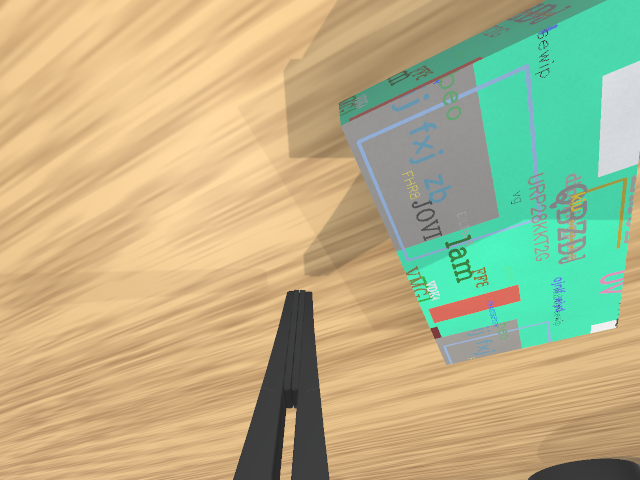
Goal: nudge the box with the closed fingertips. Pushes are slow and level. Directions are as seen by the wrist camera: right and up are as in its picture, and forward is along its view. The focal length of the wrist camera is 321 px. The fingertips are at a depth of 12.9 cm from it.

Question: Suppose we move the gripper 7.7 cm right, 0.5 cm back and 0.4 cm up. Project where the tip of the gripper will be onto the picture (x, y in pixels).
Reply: [498, 292]

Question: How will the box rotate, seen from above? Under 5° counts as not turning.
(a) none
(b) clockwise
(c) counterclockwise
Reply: c
